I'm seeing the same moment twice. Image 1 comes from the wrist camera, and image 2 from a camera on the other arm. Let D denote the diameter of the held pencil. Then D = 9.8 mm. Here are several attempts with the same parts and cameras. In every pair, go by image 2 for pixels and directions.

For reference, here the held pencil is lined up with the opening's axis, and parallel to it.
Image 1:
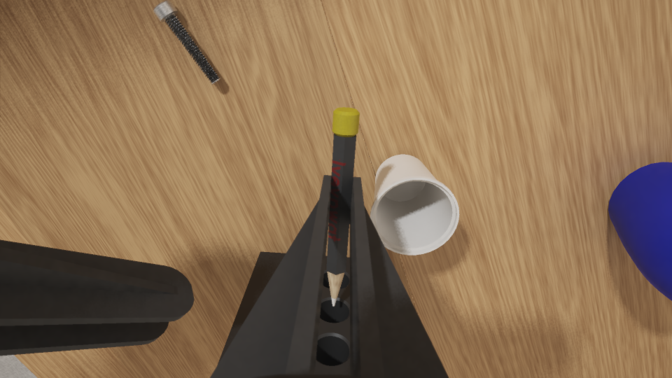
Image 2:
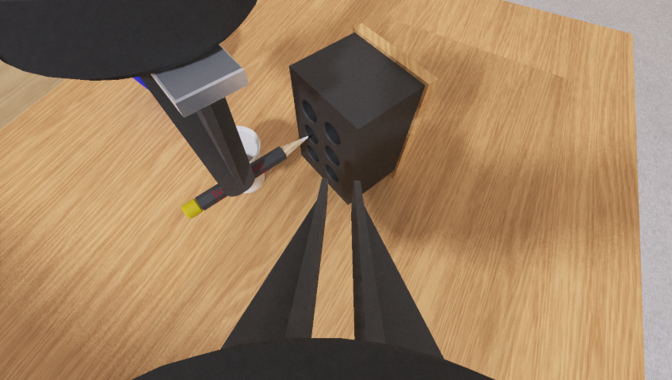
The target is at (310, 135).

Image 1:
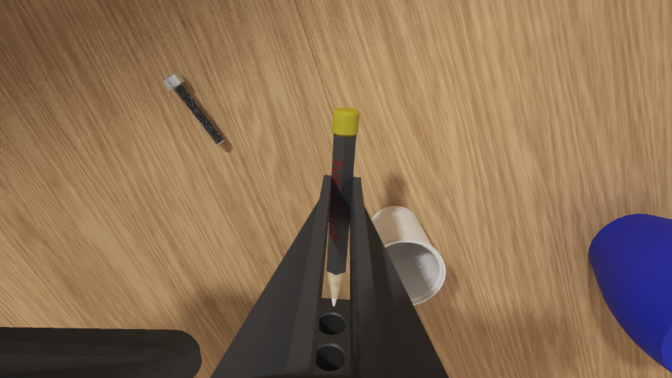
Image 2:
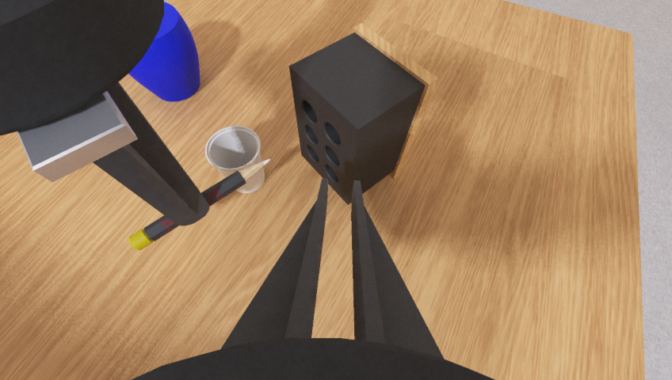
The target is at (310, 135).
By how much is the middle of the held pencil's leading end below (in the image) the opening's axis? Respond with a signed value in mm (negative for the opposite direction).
-1
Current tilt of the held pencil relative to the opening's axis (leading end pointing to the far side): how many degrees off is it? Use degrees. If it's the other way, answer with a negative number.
0
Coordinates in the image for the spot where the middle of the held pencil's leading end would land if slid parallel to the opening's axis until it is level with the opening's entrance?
(310, 134)

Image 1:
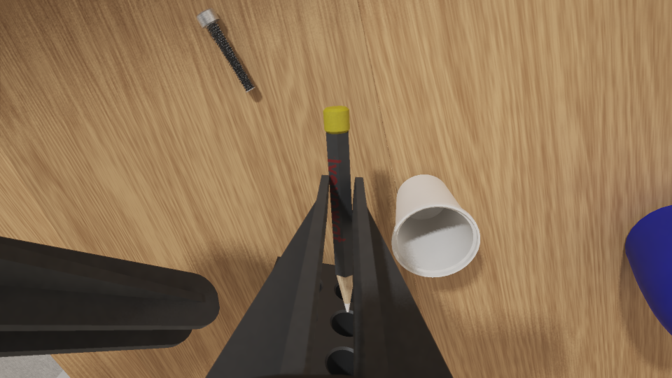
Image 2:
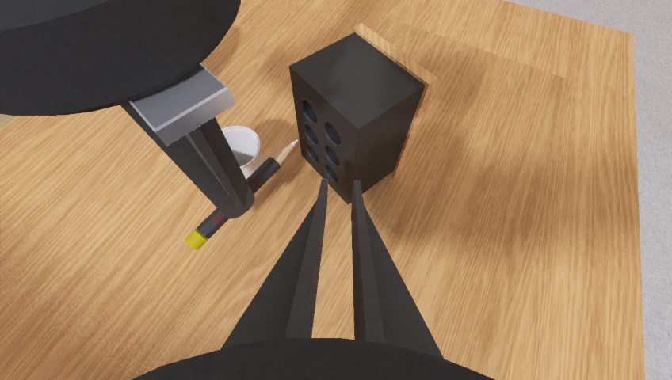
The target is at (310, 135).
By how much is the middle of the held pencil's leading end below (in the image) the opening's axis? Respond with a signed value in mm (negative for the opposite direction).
-2
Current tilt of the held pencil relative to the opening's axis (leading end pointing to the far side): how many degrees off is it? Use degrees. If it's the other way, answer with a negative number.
+2
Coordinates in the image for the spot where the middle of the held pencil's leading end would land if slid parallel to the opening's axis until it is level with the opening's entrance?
(311, 131)

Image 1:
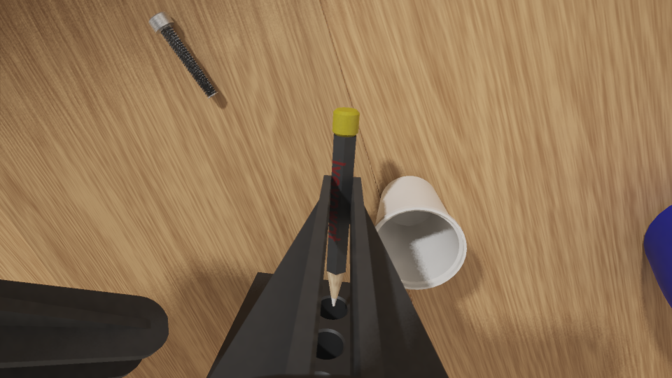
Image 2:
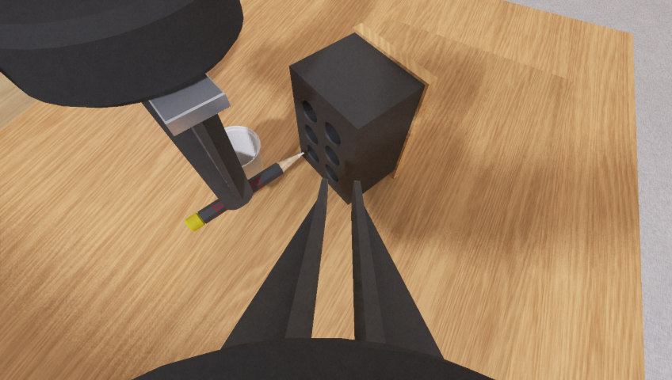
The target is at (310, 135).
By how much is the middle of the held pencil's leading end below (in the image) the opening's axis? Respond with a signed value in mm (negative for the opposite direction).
+8
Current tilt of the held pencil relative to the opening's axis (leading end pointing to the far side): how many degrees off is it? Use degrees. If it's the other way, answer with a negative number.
0
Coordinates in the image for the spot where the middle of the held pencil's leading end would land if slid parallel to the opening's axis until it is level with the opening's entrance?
(311, 148)

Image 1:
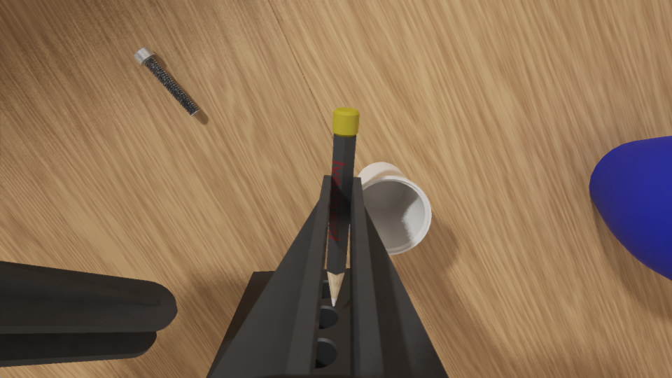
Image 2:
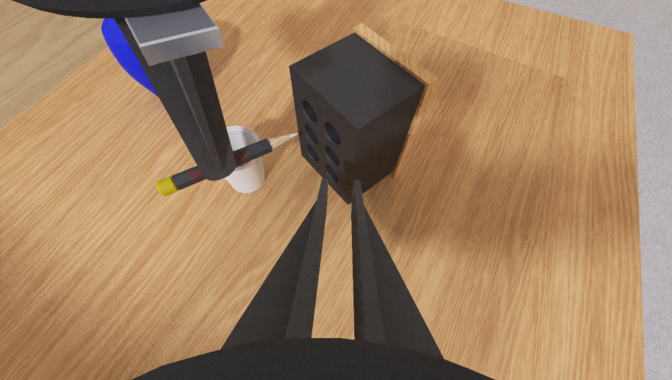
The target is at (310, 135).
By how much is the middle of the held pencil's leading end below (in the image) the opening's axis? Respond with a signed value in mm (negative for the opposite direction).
-6
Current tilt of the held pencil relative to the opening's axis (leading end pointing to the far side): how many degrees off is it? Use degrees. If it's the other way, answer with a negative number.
+1
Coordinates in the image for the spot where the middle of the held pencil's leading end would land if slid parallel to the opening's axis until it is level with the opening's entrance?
(305, 128)

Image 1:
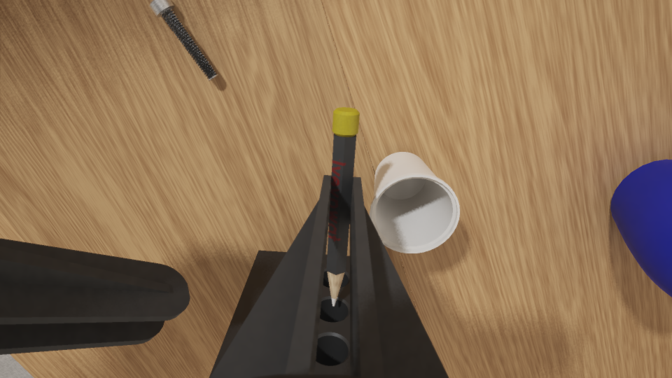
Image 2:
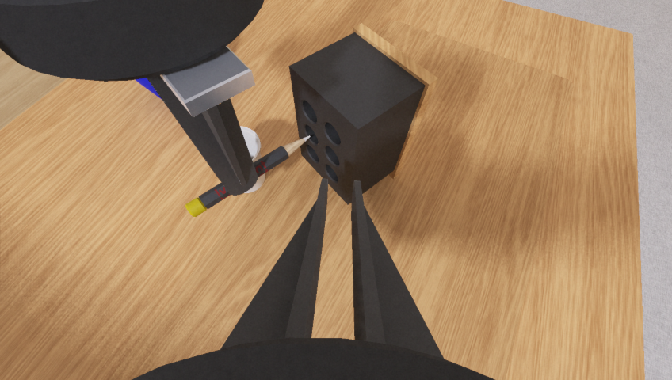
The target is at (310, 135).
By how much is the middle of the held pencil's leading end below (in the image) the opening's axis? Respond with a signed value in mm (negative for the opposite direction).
0
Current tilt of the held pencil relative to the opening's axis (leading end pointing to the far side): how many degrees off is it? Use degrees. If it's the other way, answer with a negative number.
0
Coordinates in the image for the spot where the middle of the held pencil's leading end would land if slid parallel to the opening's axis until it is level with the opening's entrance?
(310, 136)
